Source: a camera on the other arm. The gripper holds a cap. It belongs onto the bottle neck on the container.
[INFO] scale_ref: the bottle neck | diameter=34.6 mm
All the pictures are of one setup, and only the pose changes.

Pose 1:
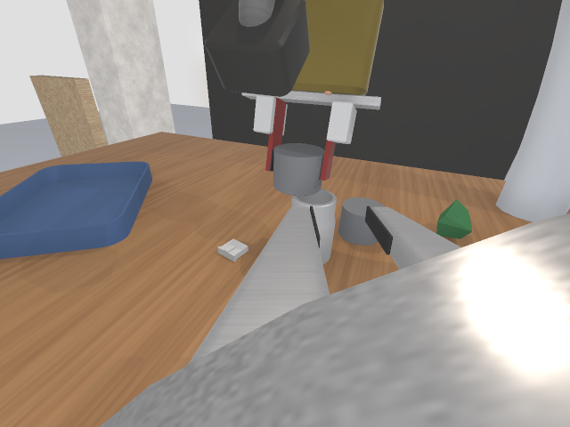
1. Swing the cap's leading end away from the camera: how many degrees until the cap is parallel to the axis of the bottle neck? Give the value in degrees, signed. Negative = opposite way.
0
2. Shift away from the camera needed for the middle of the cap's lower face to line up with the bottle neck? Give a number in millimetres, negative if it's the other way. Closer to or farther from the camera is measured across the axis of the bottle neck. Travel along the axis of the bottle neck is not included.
-17
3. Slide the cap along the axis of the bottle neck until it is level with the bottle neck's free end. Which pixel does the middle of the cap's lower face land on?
(297, 185)

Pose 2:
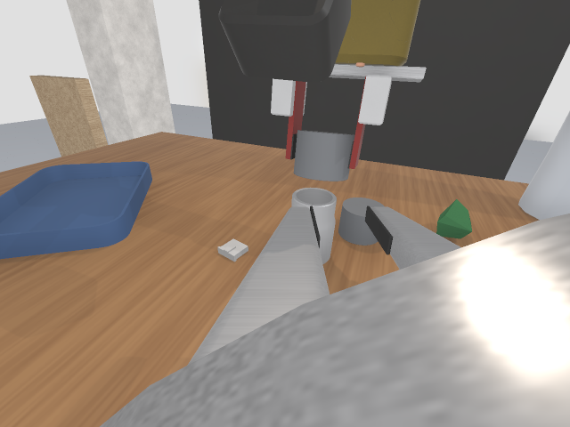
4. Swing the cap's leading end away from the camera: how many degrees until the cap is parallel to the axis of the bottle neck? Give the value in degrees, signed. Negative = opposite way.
+11
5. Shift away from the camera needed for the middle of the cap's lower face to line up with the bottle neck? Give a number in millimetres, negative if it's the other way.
+1
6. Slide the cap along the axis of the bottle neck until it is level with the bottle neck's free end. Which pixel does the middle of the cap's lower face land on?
(318, 196)

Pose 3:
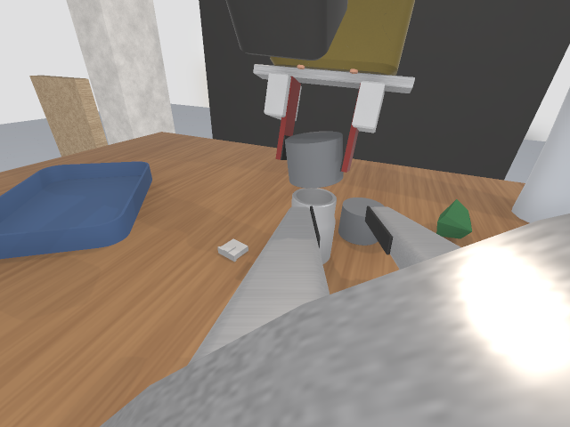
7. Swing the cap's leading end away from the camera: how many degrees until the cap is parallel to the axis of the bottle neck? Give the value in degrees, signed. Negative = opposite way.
+2
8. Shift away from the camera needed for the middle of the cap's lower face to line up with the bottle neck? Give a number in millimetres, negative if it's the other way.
0
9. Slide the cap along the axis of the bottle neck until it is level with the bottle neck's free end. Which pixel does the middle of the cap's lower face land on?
(314, 196)

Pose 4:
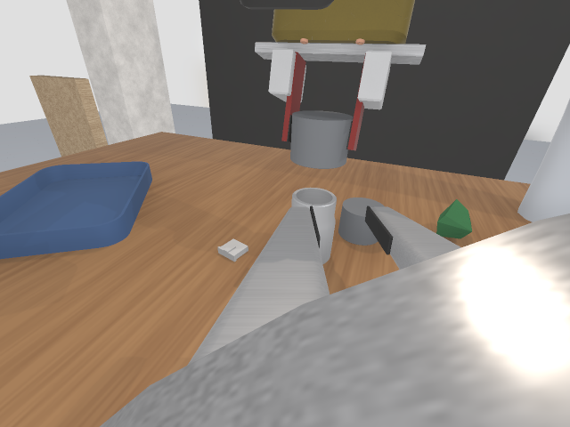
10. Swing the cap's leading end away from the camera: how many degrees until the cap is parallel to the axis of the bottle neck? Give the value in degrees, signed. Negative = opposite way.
0
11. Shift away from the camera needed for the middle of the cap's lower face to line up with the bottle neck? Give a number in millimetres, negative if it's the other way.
0
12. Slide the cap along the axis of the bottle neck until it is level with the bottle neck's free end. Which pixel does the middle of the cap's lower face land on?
(314, 196)

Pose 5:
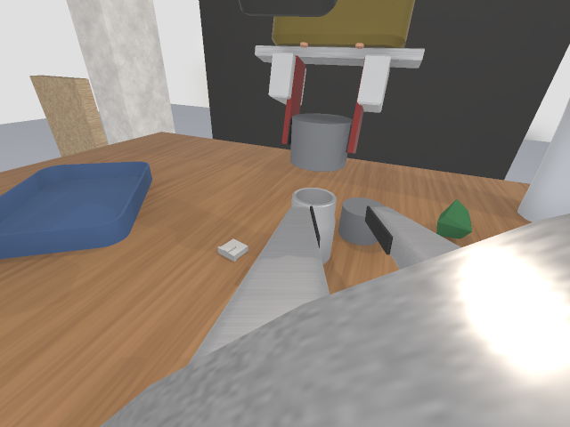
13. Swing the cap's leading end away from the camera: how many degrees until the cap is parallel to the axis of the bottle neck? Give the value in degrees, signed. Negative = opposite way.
0
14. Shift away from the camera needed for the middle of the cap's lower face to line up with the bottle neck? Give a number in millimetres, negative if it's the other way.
0
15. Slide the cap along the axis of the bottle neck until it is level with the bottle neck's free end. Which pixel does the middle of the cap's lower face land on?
(314, 196)

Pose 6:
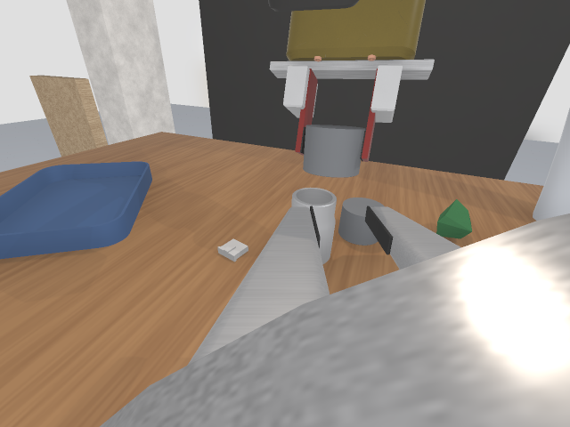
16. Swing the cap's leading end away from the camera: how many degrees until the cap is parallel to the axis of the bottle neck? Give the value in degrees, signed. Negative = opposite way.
+7
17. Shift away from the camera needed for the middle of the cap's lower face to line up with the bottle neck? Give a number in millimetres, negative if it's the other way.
+1
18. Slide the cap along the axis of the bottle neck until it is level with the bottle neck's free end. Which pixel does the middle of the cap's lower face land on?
(327, 198)

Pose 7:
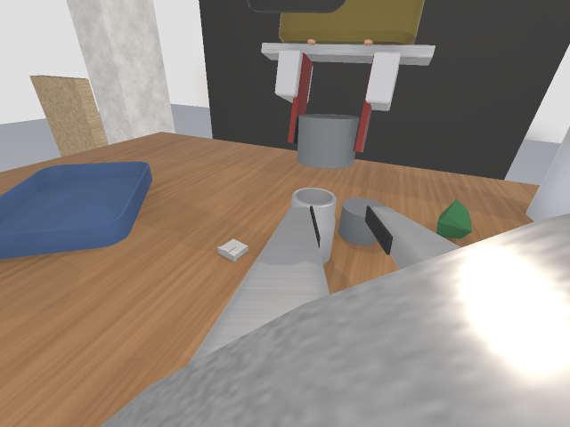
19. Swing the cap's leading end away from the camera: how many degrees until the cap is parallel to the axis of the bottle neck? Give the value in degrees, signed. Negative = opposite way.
+4
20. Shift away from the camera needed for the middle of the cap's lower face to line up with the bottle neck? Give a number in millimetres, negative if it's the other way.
+2
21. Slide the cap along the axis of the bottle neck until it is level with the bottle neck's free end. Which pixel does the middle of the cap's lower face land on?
(321, 197)

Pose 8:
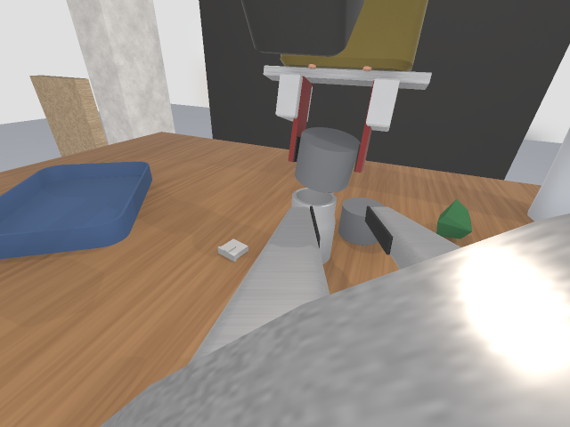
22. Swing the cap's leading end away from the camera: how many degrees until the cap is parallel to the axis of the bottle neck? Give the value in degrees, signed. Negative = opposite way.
-8
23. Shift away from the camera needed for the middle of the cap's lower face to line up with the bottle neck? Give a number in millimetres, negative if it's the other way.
+1
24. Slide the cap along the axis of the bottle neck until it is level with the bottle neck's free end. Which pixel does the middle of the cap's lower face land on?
(319, 197)
